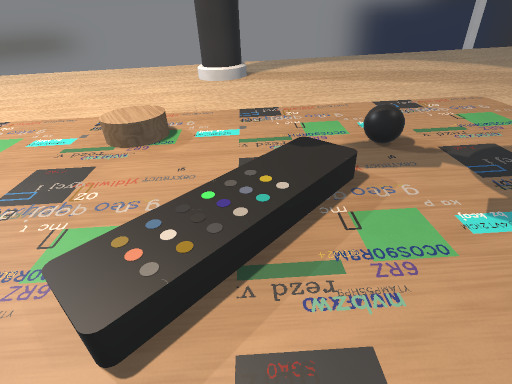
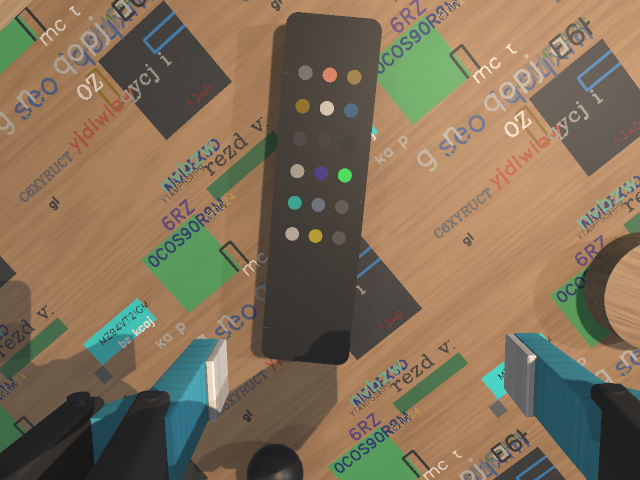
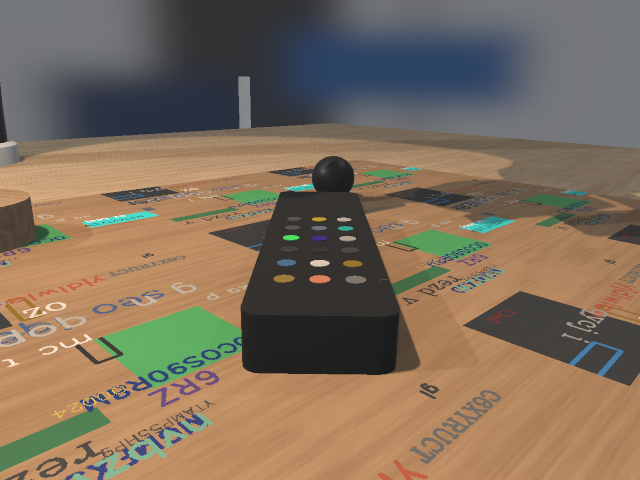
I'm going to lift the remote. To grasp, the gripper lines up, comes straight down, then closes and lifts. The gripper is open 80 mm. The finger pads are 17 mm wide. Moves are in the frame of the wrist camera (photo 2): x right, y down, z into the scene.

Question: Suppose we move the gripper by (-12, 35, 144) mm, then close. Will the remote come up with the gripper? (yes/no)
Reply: no
